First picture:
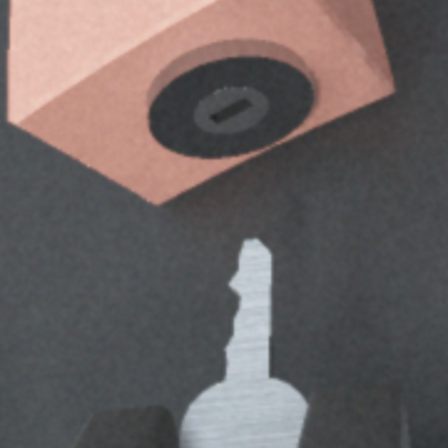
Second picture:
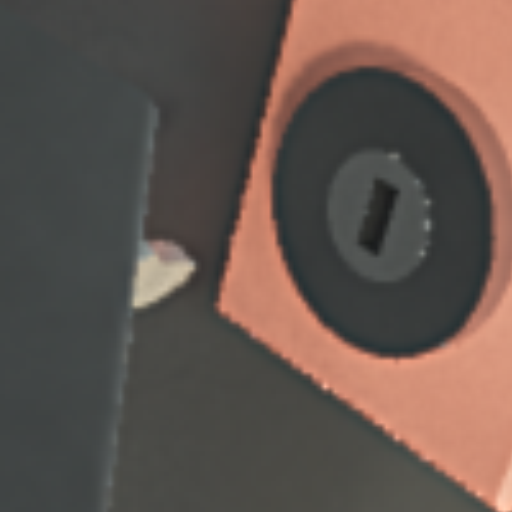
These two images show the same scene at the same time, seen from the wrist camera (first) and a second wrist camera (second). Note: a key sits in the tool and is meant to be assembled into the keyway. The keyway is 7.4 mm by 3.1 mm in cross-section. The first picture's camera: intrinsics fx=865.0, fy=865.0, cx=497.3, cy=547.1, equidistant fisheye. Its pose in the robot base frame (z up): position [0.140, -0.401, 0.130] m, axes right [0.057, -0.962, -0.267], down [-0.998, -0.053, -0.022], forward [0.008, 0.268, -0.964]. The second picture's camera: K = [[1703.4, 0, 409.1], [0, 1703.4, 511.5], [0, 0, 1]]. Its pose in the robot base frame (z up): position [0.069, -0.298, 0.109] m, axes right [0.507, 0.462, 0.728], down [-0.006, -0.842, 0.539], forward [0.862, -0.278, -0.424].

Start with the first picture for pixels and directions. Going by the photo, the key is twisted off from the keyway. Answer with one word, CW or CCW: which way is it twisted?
CW
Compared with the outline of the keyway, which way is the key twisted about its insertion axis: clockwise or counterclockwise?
It's twisted clockwise.
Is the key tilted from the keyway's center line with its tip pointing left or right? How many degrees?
Right, 11.2°
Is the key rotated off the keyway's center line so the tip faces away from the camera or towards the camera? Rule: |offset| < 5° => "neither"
neither
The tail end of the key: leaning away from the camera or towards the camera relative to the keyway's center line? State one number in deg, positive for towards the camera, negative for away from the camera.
1.5
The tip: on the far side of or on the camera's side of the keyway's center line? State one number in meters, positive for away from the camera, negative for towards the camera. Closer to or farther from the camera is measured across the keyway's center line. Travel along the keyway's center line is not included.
-0.0002
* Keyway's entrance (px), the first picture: (231, 111)
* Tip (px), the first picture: (252, 243)
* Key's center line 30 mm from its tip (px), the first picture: (247, 428)
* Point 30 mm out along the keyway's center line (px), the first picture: (257, 262)
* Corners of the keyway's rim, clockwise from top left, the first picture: (207, 116), (245, 97), (254, 105), (217, 124)
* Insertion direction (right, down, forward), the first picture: [-0.25, -0.96, 0.09]
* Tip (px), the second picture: (179, 263)
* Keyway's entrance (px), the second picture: (377, 216)
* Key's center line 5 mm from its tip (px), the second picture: (143, 268)
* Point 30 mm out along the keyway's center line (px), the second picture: (149, 269)
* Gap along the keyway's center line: 0.0267 m
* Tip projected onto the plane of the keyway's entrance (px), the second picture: (379, 218)
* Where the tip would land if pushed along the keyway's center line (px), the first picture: (230, 110)
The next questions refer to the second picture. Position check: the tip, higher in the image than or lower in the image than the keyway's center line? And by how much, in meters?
Lower, 0.0001 m
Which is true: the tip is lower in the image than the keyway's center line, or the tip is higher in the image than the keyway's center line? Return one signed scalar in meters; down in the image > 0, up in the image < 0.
0.0001
